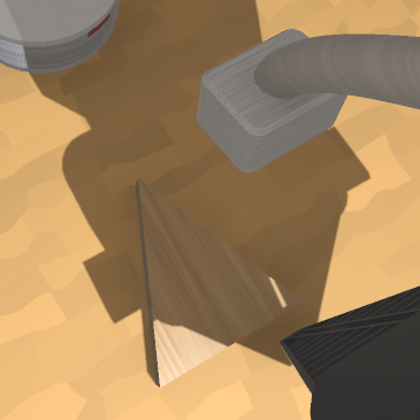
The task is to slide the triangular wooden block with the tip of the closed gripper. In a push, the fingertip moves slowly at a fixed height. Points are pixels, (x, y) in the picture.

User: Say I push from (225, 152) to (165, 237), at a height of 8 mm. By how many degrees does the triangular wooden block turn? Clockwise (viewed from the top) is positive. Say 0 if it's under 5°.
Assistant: -25
